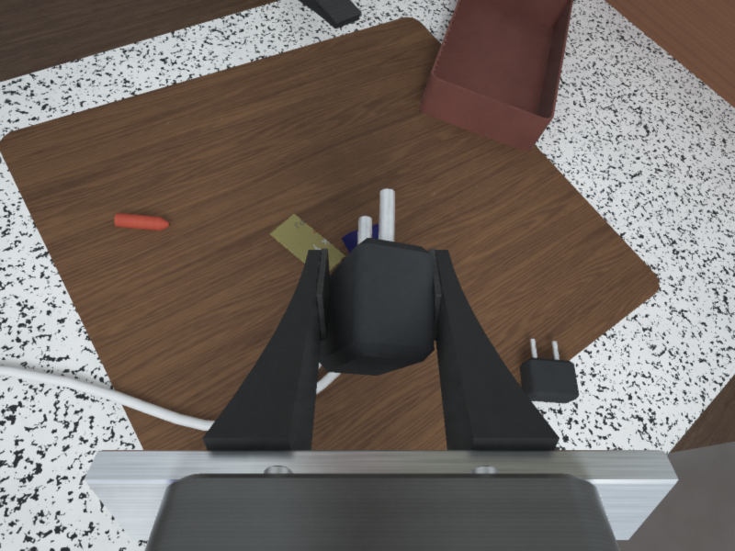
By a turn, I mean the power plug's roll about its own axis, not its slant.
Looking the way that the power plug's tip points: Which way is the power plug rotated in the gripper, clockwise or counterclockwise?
clockwise
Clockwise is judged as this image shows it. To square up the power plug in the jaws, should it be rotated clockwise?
no
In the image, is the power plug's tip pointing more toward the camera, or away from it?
away
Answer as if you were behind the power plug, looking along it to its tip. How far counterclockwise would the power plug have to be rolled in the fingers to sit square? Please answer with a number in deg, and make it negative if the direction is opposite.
20.3
